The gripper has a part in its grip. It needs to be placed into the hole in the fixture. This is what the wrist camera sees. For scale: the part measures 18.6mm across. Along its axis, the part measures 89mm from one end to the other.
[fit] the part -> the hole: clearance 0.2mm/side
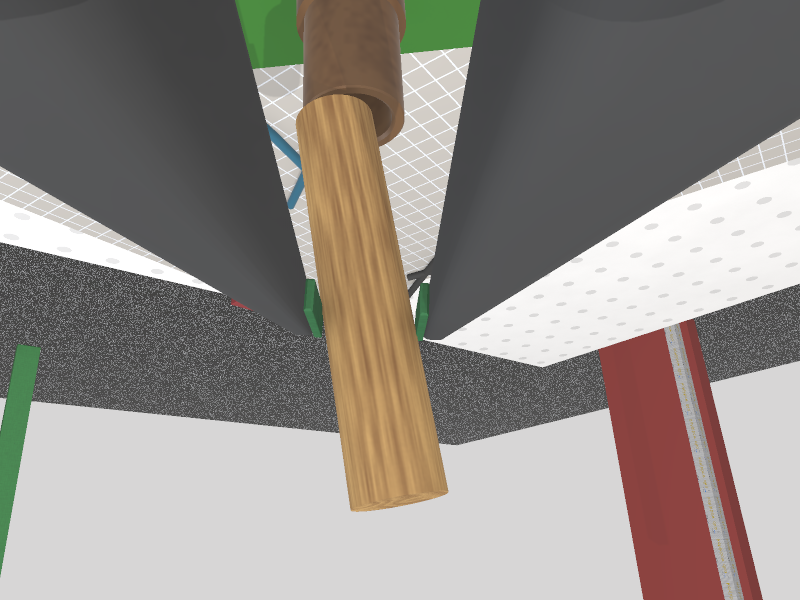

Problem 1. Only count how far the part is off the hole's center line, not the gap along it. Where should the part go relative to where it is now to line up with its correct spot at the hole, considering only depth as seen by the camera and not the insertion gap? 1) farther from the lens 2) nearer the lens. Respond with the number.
1

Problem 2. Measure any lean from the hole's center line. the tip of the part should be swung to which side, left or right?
right

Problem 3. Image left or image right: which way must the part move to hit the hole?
Image right
